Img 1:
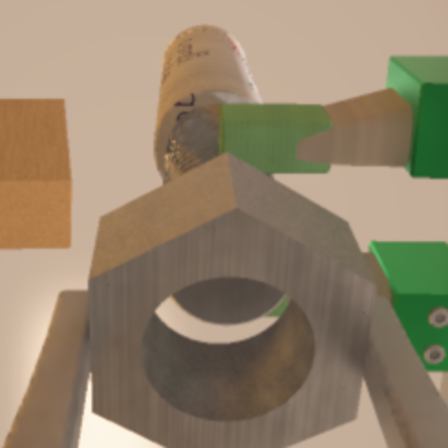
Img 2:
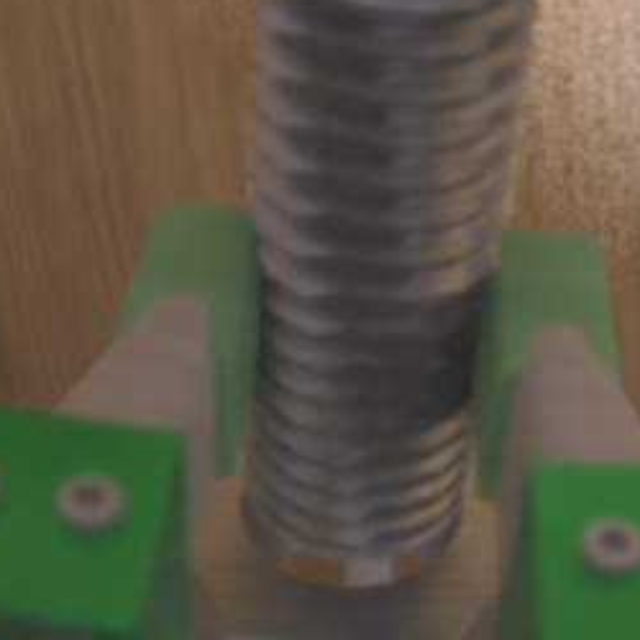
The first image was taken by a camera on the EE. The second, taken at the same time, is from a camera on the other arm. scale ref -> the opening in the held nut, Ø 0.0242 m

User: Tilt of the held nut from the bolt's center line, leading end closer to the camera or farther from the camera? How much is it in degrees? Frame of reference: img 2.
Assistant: 1° farther
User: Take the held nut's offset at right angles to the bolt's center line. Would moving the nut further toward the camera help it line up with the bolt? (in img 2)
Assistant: Yes
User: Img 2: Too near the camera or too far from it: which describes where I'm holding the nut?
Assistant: Too far from it.
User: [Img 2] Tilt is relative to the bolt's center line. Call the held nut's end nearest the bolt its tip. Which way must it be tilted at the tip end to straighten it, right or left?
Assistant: right
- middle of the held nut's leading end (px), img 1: (220, 280)
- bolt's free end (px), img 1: (228, 267)
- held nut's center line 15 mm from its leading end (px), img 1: (225, 331)
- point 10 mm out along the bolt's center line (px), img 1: (231, 294)
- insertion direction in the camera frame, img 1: [0.04, -0.39, 0.92]
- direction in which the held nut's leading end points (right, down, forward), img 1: [0.03, -0.45, 0.89]
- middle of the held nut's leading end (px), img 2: (351, 502)
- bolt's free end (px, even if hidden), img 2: (354, 481)
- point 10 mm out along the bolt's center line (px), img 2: (348, 540)
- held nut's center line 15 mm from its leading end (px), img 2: (351, 585)
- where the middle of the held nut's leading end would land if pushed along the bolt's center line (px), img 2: (354, 471)
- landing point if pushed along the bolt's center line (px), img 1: (218, 266)
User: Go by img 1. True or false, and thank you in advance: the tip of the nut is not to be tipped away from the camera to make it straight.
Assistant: False
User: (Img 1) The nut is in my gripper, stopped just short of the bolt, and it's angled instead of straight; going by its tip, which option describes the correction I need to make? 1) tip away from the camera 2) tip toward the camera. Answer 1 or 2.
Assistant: 1
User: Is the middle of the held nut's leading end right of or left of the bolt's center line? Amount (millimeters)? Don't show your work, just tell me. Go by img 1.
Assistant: 1.5 mm left
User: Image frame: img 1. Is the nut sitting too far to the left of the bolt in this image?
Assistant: Yes
